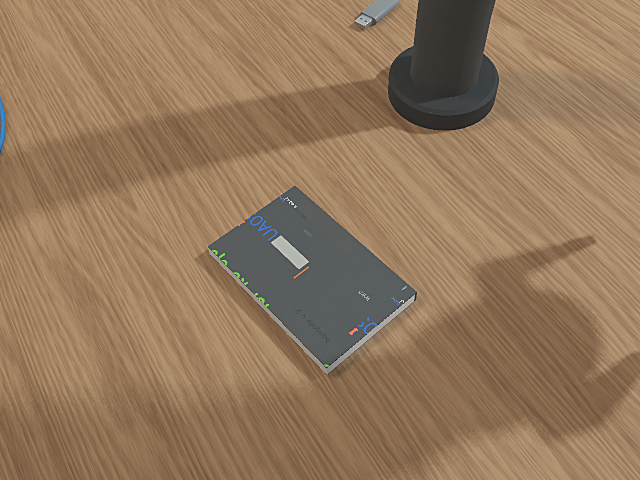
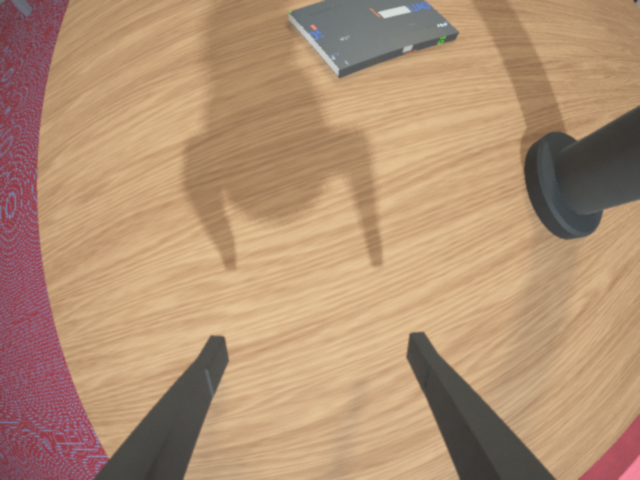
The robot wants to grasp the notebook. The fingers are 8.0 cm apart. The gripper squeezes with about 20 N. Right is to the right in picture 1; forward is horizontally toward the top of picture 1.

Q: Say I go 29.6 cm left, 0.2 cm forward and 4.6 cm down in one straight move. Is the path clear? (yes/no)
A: no
